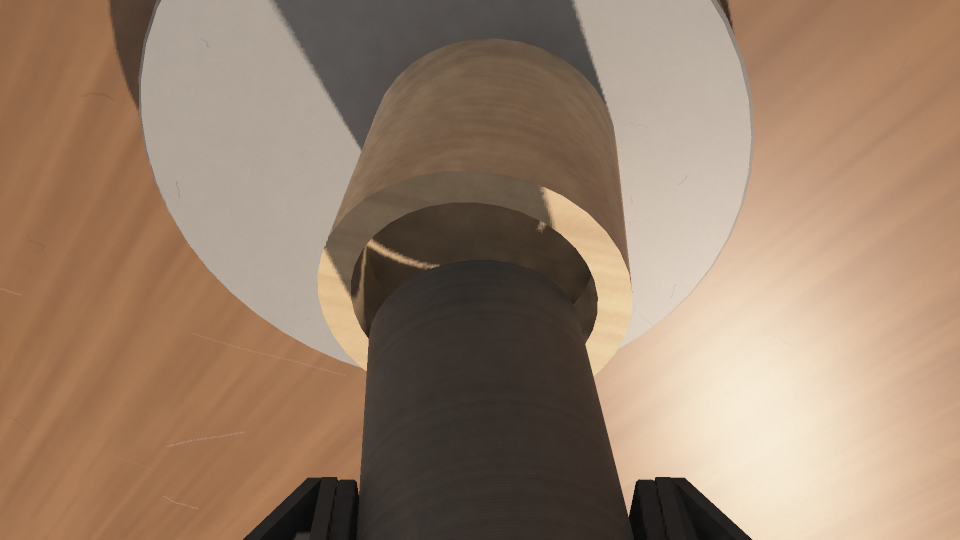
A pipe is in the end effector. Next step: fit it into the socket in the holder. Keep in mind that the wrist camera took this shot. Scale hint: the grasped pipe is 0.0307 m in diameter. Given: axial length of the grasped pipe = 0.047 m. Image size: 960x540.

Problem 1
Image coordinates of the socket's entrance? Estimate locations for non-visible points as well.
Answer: (473,305)
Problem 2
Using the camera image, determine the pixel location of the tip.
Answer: (475,344)
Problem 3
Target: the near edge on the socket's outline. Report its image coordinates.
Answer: (485,203)
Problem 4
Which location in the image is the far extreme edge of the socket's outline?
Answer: (462,389)
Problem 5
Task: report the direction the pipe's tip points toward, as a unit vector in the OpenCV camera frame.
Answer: [-0.07, -0.61, 0.79]
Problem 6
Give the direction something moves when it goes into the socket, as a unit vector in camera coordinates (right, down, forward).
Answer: [0.08, -0.62, 0.78]
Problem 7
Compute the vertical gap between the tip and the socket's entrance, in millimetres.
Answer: 2 mm
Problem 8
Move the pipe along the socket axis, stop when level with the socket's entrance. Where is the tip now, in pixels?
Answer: (476,332)
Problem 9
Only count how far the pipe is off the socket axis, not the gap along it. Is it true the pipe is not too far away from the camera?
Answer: No
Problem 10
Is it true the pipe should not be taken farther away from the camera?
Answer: Yes
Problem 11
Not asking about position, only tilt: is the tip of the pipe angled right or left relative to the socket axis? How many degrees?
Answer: left, 8 degrees
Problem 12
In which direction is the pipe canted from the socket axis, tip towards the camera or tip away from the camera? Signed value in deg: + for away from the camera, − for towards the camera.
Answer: 1
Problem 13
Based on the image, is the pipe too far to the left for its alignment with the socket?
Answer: No
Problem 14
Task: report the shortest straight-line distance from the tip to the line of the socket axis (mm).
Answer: 5 mm
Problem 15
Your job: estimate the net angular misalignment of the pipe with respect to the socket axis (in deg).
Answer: 9 degrees
